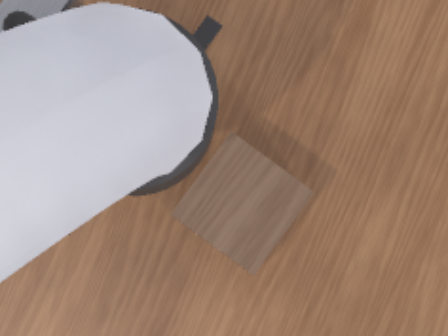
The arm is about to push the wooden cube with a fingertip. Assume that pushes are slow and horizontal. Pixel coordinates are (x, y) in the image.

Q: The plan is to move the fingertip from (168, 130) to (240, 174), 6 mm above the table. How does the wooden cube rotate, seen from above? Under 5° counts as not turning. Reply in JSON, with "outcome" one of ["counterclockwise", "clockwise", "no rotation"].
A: {"outcome": "clockwise"}
